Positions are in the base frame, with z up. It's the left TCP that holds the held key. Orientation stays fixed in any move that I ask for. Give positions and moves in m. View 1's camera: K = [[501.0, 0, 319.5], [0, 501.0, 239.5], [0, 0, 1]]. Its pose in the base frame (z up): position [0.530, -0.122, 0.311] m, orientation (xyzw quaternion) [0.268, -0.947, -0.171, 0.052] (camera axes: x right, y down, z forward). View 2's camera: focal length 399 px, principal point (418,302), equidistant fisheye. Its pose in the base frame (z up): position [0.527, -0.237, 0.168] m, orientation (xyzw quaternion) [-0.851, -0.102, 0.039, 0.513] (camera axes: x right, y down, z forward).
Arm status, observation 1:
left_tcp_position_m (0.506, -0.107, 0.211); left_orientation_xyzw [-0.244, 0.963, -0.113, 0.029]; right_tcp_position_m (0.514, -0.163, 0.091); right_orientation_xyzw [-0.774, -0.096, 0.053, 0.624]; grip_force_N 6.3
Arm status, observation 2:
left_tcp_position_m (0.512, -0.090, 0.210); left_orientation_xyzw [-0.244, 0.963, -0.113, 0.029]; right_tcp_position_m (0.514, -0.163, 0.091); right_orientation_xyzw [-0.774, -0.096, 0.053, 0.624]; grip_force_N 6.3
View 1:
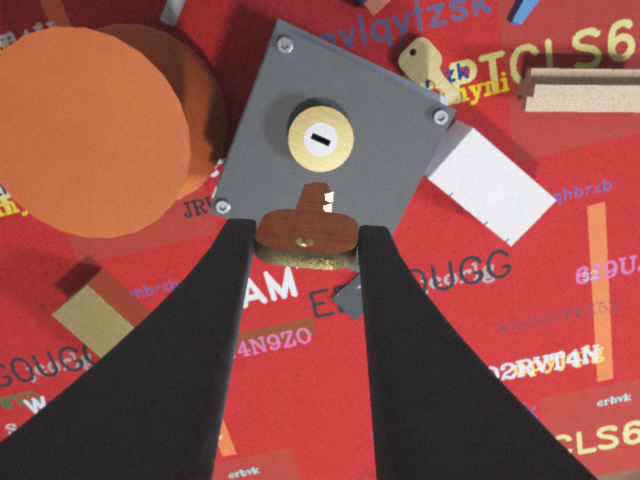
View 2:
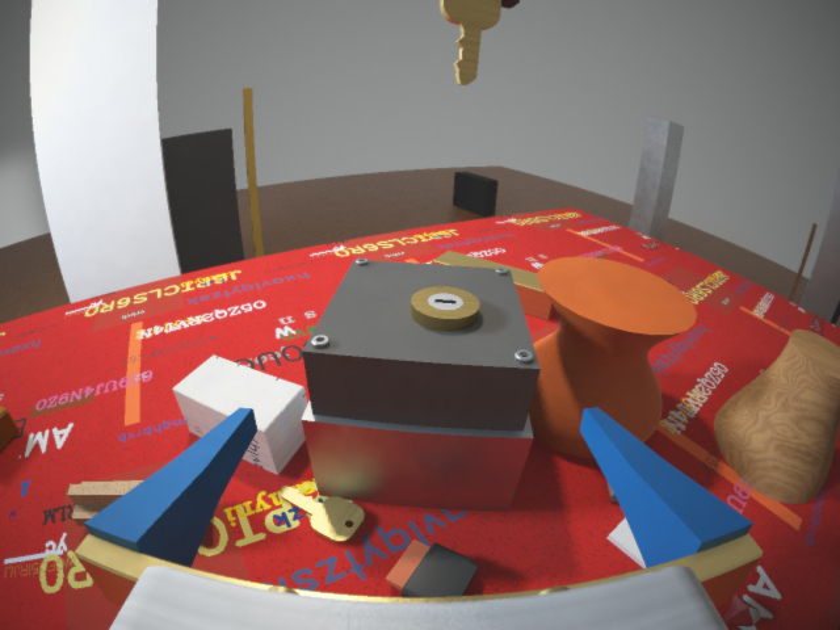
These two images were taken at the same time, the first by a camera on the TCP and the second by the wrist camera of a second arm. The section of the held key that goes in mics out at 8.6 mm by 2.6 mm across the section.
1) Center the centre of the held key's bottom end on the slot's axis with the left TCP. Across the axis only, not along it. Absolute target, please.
(0.511, -0.090, 0.210)

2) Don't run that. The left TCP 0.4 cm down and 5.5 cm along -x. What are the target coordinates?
(0.457, -0.090, 0.206)

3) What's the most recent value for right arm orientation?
[-0.774, -0.096, 0.053, 0.624]
